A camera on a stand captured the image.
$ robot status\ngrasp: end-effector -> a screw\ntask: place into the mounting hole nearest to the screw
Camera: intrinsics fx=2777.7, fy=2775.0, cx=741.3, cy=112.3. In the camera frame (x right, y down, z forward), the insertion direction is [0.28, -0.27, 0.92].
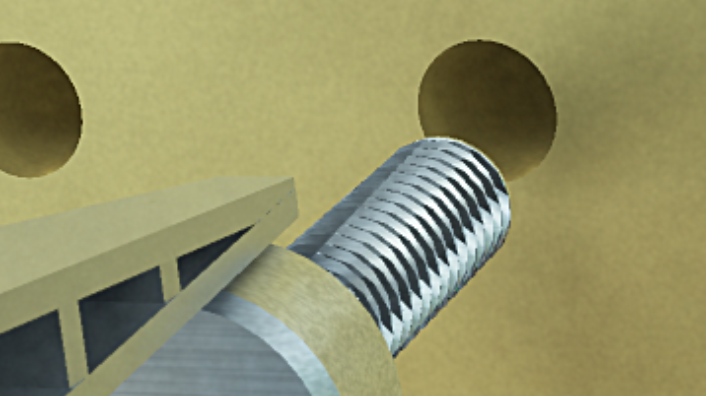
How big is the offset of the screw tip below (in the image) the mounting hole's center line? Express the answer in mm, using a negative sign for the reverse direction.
4.4

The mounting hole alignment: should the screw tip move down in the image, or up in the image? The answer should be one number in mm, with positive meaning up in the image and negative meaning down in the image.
4.4

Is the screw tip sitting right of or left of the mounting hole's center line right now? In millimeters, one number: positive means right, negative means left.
1.0

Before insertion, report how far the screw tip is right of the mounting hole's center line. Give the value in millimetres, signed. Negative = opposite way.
1.0

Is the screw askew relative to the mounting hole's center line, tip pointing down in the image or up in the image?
up

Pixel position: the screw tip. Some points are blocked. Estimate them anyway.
(448, 199)

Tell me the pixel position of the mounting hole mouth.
(486, 112)

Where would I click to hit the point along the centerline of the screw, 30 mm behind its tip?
(297, 344)

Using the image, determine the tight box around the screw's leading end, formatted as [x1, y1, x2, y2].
[384, 135, 513, 263]

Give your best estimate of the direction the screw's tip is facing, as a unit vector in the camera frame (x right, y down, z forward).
[0.28, -0.33, 0.90]

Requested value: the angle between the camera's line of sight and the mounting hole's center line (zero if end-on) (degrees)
27°

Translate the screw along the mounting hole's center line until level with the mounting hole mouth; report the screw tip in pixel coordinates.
(498, 161)

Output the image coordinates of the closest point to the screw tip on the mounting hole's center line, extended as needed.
(436, 148)

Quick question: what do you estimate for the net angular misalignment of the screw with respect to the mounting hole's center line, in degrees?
4°
